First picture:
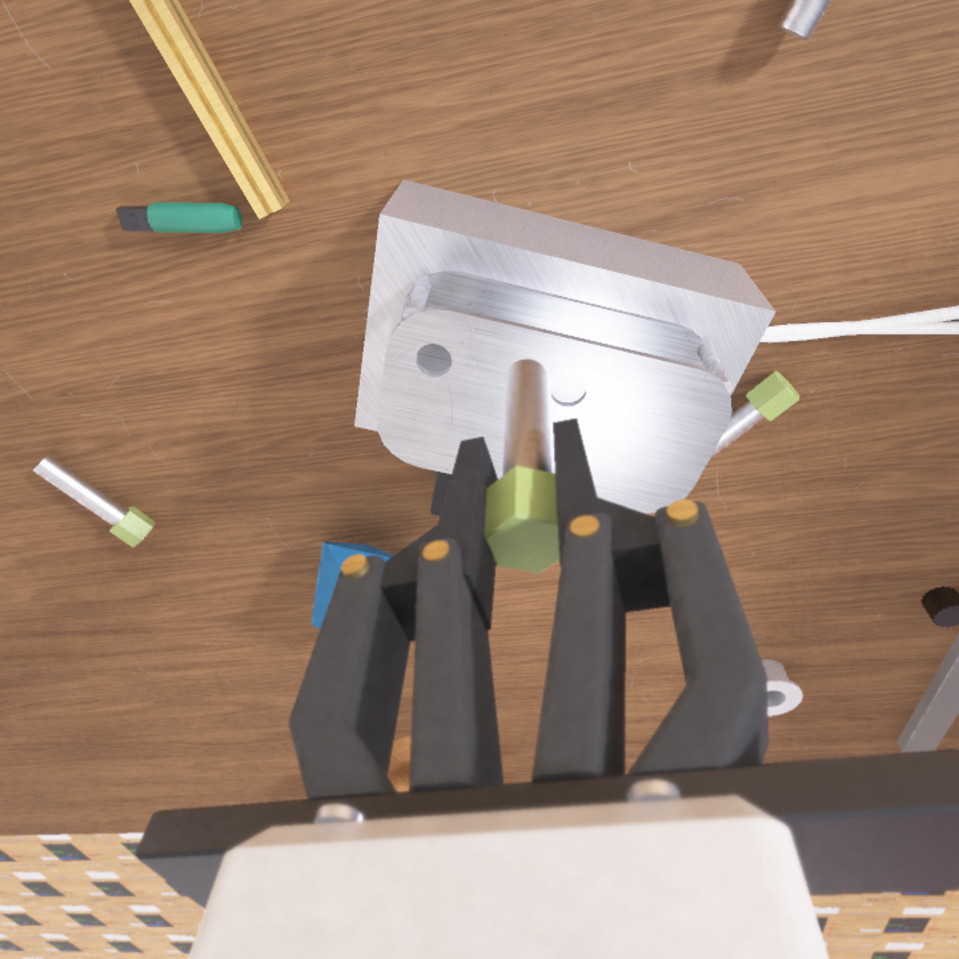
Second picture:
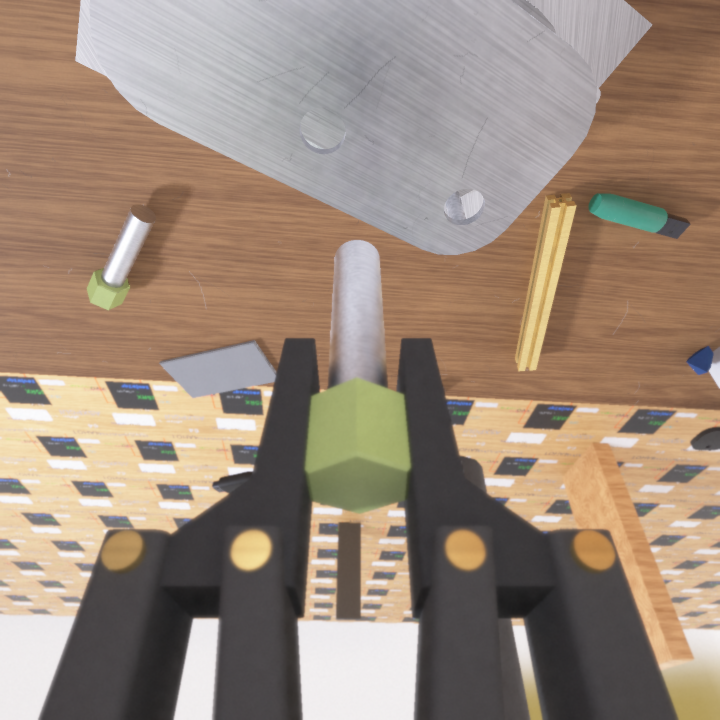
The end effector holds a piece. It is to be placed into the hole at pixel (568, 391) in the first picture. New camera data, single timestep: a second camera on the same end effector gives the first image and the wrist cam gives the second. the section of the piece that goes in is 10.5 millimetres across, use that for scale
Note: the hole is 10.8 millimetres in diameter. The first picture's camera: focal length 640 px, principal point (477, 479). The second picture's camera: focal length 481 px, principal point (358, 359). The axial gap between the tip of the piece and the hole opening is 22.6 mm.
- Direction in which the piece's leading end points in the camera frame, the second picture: [0.00, -0.70, 0.71]
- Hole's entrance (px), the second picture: (322, 131)
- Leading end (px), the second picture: (357, 259)
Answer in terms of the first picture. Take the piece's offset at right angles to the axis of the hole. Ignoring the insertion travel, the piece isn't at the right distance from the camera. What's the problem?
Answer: It's too close to the camera.
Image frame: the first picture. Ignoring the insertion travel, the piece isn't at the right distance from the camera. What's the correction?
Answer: Move it farther from the camera.
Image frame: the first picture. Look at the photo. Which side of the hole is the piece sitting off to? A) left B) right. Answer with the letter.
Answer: A
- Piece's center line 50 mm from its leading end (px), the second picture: (358, 434)
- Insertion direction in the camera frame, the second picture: [0.00, -0.75, 0.66]
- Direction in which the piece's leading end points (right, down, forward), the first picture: [0.05, -0.66, 0.75]
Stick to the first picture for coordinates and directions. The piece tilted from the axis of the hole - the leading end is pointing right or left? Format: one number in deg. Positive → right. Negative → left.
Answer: 0
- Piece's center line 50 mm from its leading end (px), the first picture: (527, 511)
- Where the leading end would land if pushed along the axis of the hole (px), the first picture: (527, 338)
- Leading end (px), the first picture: (526, 376)
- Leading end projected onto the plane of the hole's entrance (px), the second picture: (357, 207)
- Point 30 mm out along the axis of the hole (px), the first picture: (573, 447)
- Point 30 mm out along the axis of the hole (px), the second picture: (314, 200)
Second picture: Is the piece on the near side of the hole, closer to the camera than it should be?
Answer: No
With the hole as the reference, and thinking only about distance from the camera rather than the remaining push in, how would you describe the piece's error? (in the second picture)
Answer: Further from the camera than the target
